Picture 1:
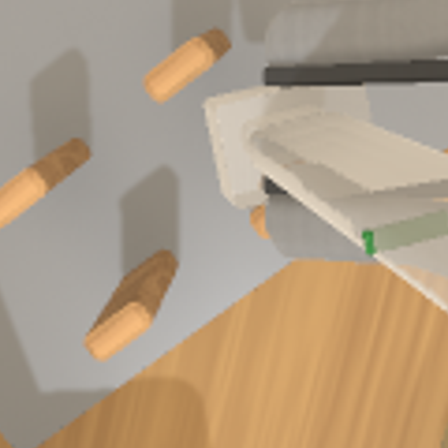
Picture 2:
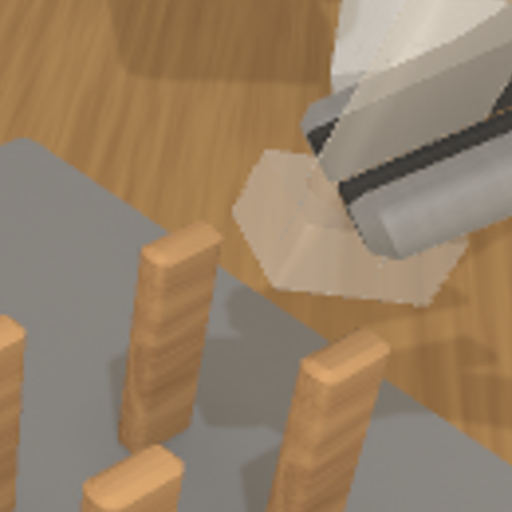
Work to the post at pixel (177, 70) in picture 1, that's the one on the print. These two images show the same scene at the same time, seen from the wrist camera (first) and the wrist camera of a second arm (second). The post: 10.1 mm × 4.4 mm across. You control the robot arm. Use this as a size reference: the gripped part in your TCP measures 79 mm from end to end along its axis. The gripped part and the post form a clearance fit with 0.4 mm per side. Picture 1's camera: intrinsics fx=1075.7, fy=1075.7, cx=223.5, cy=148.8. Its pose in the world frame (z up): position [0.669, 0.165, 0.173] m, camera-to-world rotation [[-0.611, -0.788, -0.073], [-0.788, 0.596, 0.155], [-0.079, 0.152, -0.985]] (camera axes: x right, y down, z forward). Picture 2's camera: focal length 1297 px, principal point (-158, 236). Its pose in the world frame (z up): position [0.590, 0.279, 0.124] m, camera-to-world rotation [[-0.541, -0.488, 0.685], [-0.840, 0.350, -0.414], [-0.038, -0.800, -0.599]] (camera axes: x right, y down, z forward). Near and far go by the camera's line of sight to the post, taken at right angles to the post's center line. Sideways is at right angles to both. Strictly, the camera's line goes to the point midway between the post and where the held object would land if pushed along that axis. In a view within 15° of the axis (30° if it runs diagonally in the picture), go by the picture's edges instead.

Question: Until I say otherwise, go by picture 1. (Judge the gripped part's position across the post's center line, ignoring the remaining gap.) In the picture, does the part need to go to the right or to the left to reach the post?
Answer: It needs to go to the left.

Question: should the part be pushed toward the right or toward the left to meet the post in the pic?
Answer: toward the left
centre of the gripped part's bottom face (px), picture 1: (282, 131)
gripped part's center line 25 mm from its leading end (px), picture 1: (340, 163)
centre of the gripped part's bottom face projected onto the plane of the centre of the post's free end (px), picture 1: (283, 128)

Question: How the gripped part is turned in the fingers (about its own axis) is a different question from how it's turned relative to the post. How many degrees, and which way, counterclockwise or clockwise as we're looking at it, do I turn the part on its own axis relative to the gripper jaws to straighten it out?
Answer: 14 degrees clockwise

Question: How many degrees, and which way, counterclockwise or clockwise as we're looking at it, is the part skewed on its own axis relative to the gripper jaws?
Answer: 14 degrees counterclockwise
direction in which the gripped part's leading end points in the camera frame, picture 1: [-0.19, -0.15, 0.97]

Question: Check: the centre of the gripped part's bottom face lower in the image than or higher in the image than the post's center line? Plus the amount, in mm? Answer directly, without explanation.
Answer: 7.4 mm lower

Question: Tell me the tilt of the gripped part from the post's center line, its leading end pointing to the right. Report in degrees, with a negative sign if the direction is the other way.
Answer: -16
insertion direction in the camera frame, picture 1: [0.08, -0.15, 0.99]
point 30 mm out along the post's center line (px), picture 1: (142, 94)
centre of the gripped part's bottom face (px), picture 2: (327, 258)
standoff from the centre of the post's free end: 3.1 mm
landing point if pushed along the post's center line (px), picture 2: (321, 281)
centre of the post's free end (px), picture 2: (182, 237)

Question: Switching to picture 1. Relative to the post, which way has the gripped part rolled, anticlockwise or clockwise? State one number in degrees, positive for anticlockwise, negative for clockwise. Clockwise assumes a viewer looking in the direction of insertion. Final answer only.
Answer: -26
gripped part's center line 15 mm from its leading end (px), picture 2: (395, 144)
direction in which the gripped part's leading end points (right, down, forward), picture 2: [-0.23, 0.77, 0.60]

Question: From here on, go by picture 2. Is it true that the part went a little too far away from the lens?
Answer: No

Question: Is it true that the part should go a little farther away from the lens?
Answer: Yes
